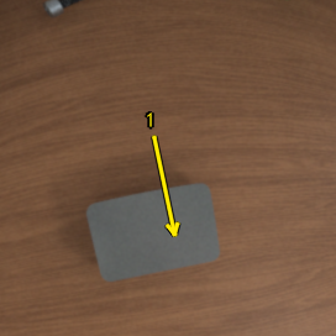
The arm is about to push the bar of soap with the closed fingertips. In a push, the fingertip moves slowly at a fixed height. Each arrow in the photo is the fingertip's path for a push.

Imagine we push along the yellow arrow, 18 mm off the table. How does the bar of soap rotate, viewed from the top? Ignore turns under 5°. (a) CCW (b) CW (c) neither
b

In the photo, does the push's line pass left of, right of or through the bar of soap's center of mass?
Right of it

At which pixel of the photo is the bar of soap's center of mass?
[153, 230]

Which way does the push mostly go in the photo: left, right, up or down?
down

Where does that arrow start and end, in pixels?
From [154, 137] to [174, 234]
